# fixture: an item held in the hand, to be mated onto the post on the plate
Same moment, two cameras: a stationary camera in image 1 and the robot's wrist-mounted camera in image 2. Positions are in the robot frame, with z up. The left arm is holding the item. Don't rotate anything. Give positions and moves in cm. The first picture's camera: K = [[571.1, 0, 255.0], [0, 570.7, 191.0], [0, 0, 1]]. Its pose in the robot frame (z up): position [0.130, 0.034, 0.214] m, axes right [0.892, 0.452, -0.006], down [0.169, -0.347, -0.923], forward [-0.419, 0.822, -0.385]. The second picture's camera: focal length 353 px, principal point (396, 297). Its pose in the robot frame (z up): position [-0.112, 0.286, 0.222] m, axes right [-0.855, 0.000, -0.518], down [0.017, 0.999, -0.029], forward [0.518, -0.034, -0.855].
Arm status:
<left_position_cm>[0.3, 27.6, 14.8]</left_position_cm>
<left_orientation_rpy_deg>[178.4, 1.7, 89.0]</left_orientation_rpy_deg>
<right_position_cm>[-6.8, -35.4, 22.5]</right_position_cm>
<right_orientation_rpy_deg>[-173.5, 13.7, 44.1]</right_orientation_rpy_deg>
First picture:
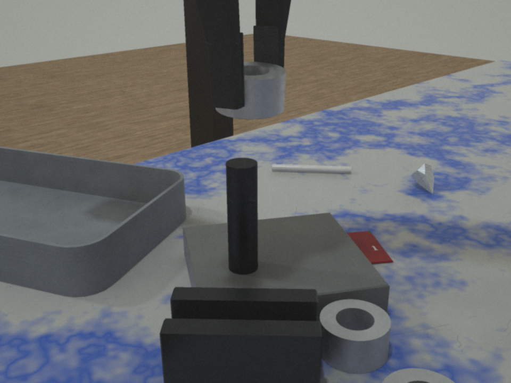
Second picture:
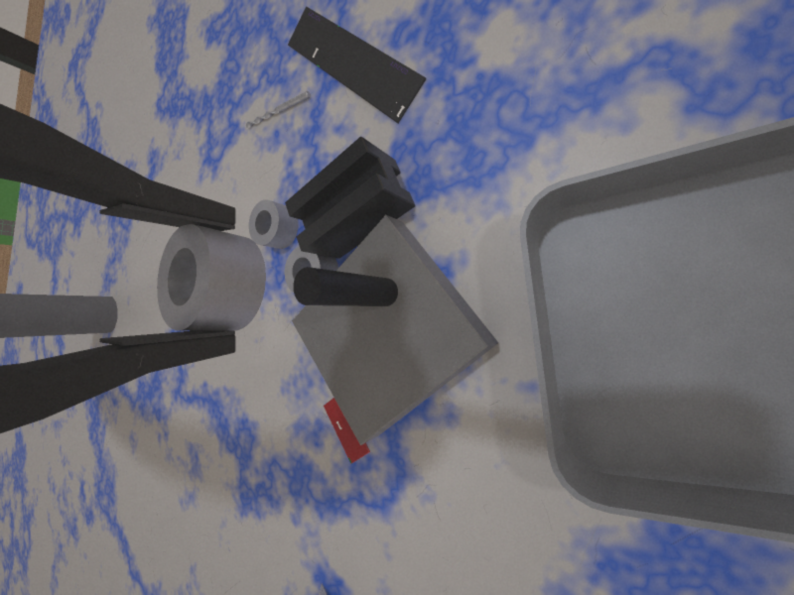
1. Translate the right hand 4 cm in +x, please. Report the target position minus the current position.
[4.0, 0.0, 0.0]
